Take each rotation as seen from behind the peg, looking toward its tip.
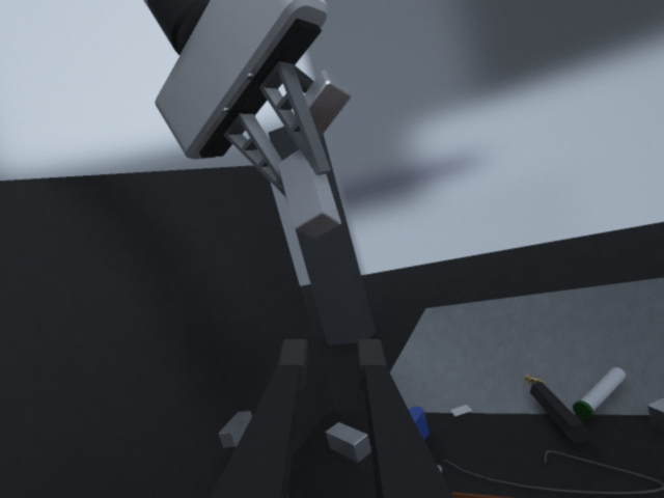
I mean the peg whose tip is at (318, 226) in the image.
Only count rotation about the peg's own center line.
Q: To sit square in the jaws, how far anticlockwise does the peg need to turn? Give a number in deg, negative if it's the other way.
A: -16
